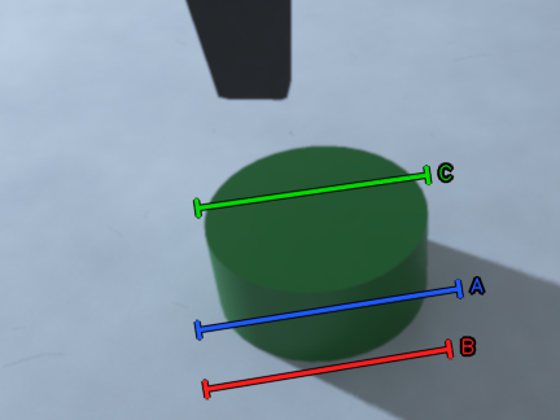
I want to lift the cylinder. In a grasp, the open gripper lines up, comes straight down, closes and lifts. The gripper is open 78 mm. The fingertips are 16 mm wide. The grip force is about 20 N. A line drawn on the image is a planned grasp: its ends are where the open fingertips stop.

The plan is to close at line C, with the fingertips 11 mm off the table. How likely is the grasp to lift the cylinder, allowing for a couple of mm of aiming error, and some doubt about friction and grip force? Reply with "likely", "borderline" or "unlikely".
unlikely
